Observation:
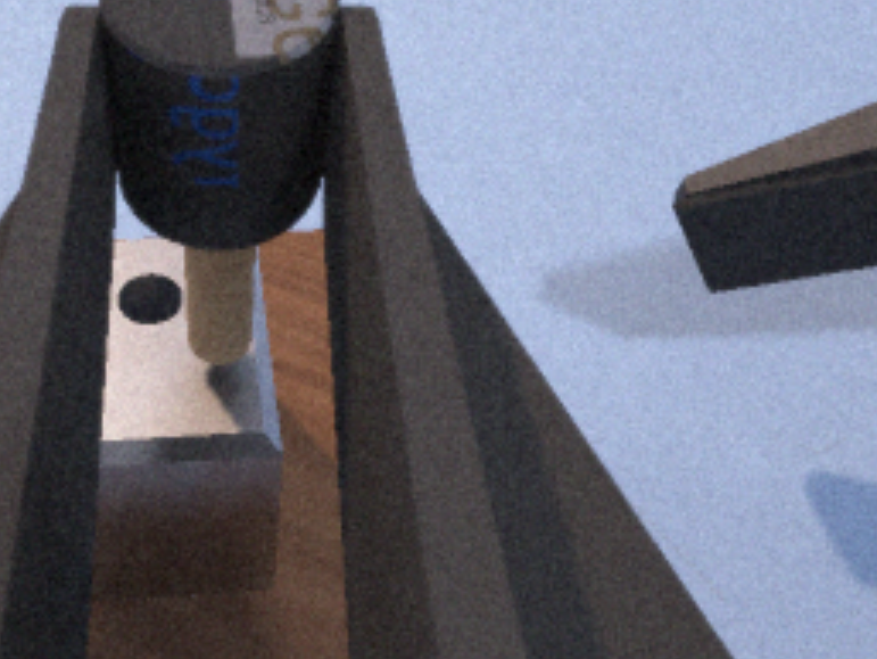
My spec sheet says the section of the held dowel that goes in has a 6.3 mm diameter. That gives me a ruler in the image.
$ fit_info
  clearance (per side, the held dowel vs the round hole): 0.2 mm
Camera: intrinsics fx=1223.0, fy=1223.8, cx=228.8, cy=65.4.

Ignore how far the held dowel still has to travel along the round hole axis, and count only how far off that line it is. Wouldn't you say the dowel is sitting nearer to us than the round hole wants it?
Yes
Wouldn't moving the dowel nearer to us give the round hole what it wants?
No
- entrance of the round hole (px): x=150, y=298
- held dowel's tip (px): x=219, y=335
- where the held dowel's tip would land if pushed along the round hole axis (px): x=219, y=354
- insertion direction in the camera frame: [-0.01, 0.78, 0.63]
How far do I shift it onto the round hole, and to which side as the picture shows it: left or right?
6.9 mm to the left
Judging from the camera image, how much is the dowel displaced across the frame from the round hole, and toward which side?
6.9 mm toward the right
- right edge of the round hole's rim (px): x=183, y=297
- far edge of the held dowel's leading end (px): x=218, y=306
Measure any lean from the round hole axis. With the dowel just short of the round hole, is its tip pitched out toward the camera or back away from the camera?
Back away from the camera
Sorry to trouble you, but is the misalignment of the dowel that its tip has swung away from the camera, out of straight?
Yes
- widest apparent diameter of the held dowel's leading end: 65 px
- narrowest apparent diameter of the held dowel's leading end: 58 px
